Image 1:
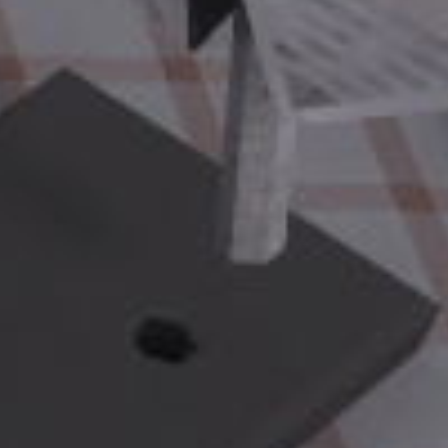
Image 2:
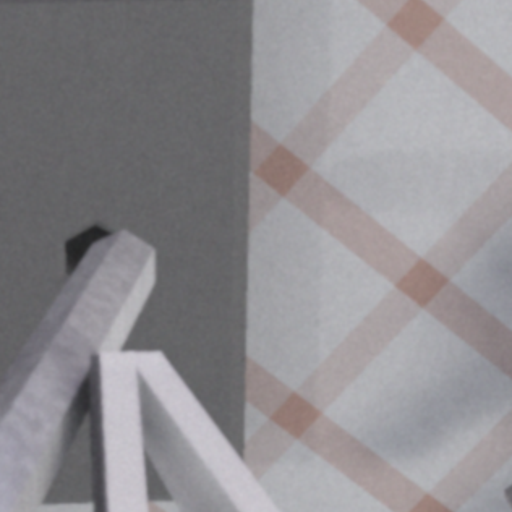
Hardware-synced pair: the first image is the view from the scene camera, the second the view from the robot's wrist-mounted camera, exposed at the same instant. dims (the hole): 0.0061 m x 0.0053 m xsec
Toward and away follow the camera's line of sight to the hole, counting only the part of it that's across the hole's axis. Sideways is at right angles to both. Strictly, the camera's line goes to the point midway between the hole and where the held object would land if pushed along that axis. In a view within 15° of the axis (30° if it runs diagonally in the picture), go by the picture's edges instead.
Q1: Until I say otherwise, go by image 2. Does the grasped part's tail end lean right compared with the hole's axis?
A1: no
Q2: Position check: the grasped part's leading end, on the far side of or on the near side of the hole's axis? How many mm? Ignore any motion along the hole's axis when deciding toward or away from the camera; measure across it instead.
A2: 3.9 mm to the near side
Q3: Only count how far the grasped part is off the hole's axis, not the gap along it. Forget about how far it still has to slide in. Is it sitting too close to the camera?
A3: Yes
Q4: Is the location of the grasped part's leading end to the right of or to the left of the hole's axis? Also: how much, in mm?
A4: 2.4 mm right
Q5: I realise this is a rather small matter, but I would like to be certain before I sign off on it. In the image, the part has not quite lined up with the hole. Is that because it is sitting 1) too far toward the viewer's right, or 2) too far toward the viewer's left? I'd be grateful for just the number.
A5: 1
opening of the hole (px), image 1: [165, 335]
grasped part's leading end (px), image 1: [249, 249]
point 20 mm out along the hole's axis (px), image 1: [236, 186]
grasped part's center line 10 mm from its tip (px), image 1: [257, 158]
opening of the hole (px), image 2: [95, 259]
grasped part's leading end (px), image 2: [124, 261]
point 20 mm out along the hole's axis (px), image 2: [105, 364]
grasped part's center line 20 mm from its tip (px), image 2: [56, 378]
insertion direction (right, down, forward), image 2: [-0.02, -0.29, 0.96]
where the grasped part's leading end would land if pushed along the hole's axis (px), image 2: [117, 214]
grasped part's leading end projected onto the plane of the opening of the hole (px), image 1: [210, 326]
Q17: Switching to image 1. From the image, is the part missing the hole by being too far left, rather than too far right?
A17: No
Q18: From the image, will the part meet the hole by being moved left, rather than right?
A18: Yes
